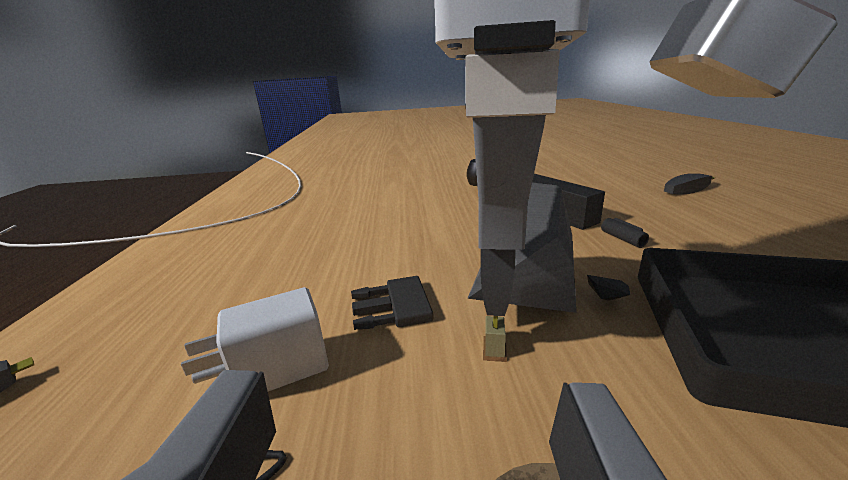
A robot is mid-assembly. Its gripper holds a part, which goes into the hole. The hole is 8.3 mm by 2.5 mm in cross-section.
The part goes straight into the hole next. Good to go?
Yes. It's lined up and straight, so push it straight in.
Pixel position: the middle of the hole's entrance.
(495, 324)
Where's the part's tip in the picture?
(495, 324)
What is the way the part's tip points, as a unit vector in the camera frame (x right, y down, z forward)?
[0.04, 0.94, 0.34]
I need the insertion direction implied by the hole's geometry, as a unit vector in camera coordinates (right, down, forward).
[0.04, 0.94, 0.34]
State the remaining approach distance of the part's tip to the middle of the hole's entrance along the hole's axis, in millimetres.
0 mm
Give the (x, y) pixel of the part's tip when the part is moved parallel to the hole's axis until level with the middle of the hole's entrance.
(495, 324)
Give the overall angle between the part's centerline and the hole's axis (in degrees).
0.0°
